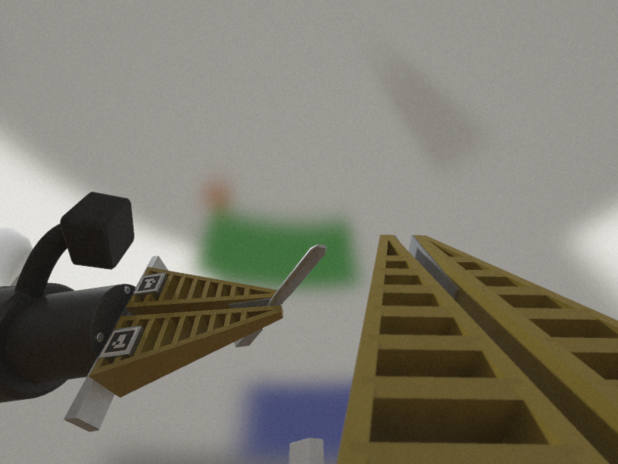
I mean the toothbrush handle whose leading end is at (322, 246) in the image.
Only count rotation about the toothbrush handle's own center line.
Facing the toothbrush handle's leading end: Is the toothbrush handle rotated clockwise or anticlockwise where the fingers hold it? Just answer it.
anticlockwise

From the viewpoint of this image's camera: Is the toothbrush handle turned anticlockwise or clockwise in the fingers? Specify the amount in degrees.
anticlockwise, 19°
